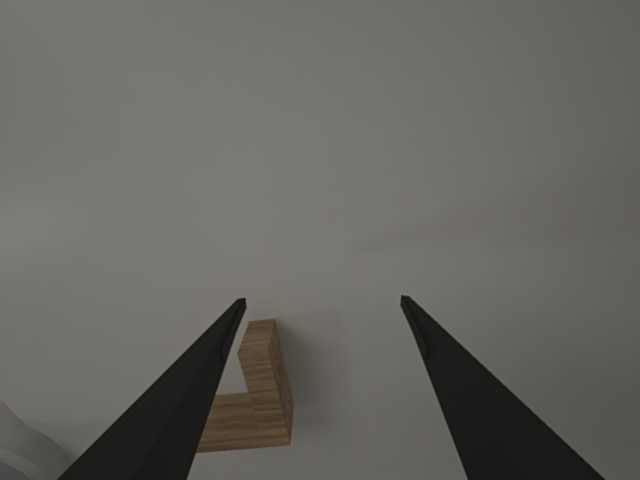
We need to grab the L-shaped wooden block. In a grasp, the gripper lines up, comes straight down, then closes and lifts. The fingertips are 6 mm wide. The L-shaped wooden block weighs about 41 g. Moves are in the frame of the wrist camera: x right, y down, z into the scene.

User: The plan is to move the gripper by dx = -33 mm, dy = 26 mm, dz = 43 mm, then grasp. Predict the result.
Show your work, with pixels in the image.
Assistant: Open fingertips: (212, 328) and (328, 326)
Their height above the table: 7 mm
Way in: clear.
The fingers overlap it by 22 mm from their tips.
Width at the pads: 16 mm
Once gripped, the pads press on it head-on.
Weight: about 41 g
Center of mass: (248, 400), 54 mm horizontally from the middle of where it's gripped
The pads can hold that.
Answer: It's held firmly, and lifts cleanly.
